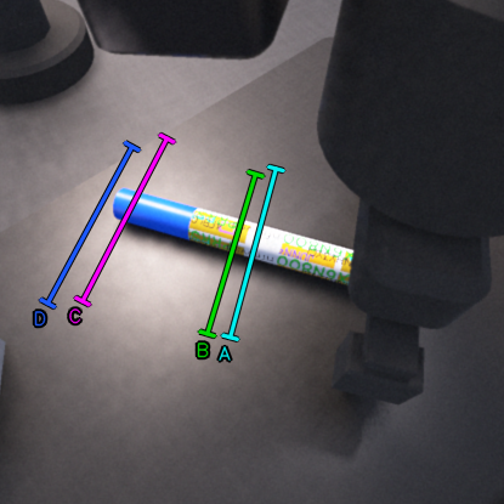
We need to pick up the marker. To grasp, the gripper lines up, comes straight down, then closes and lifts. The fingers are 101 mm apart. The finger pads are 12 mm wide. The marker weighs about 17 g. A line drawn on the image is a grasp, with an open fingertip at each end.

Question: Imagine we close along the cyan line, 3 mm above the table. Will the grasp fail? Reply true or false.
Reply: false
